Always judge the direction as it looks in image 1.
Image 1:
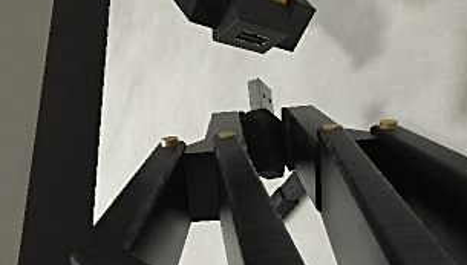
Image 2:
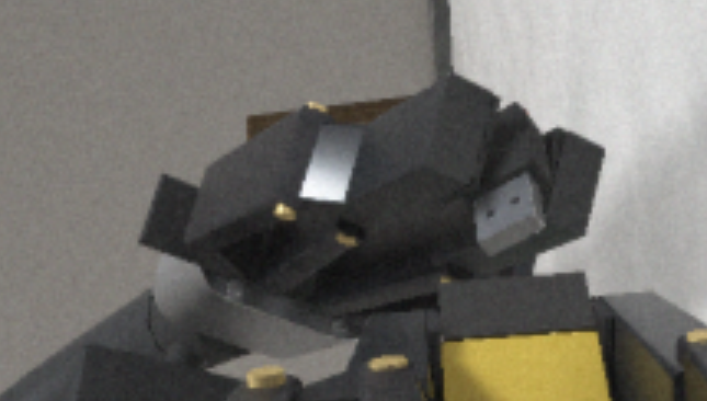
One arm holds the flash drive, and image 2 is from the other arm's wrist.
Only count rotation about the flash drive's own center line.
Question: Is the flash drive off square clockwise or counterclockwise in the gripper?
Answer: counterclockwise
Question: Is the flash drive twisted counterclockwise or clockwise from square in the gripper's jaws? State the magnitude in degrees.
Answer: counterclockwise, 26°
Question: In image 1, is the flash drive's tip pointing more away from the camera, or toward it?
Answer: away
